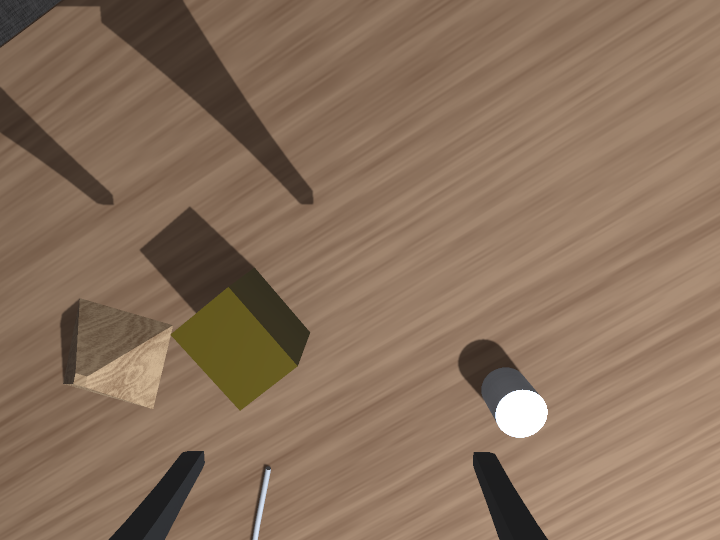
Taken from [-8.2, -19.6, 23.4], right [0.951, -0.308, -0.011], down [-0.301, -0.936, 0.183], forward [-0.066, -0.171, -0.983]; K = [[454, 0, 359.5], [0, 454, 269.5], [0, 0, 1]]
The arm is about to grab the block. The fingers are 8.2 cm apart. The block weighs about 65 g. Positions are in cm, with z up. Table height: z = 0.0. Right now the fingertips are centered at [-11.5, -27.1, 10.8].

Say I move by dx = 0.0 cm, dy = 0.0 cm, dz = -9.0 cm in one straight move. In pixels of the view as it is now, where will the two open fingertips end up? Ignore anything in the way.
[266, 351] and [430, 351]

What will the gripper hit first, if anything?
The block
